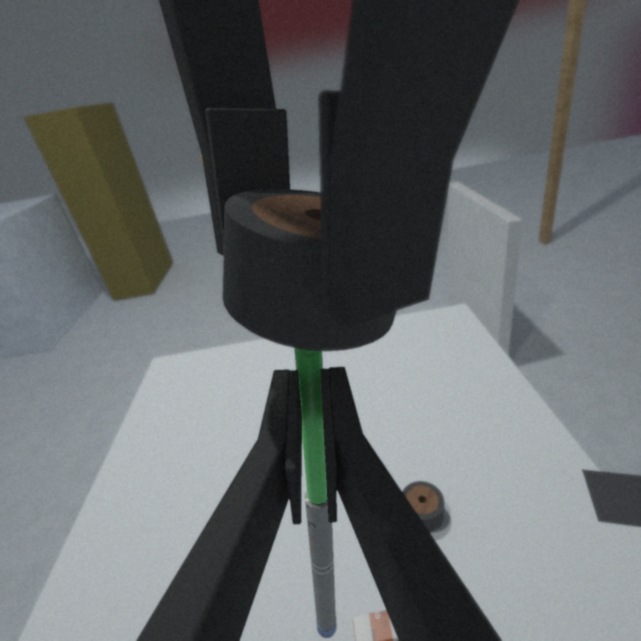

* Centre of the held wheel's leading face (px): [309, 303]
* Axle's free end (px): [308, 346]
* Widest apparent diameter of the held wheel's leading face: 172 px
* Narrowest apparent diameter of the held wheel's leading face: 83 px
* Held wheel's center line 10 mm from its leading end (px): [315, 264]
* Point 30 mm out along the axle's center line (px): [301, 239]
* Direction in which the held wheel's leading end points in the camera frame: [-0.15, 0.85, 0.51]
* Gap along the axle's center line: 16 mm
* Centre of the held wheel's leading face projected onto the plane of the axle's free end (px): [312, 358]
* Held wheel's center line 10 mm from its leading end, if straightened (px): [307, 264]
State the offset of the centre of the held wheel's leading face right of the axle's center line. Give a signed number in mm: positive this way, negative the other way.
+1
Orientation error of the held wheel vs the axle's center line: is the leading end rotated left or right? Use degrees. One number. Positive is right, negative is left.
-11
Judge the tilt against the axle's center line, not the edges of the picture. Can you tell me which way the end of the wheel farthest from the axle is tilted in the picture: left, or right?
Right
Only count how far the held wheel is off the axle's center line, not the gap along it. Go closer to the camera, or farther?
Farther.
